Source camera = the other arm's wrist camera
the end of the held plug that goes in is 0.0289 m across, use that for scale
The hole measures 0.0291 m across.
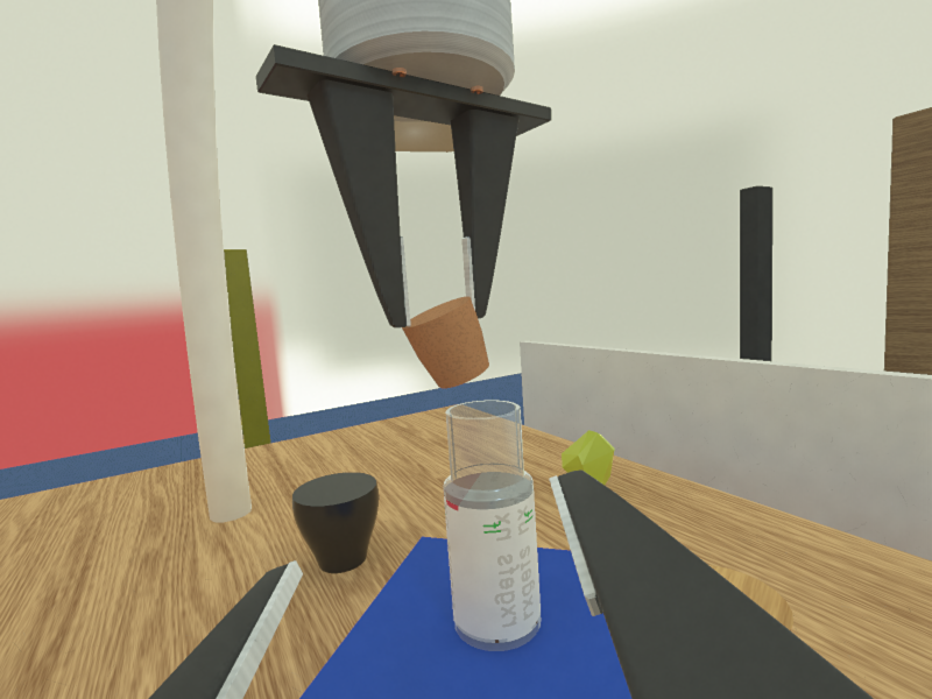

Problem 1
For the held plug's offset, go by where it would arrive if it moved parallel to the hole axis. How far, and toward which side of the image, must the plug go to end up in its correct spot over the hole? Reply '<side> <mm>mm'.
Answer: right 7.2mm
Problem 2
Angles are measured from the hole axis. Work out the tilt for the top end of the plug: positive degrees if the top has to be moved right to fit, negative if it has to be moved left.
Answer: +19°
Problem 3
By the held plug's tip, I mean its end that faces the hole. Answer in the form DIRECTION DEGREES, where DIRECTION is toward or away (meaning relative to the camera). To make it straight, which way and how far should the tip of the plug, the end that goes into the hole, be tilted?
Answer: toward 8
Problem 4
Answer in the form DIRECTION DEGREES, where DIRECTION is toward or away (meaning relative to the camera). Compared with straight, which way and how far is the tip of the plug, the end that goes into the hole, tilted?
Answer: away 8
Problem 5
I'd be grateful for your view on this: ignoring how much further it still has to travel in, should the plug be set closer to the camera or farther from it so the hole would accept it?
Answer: farther
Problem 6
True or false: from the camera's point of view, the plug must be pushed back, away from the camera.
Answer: True
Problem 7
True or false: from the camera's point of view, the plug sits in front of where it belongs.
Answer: True
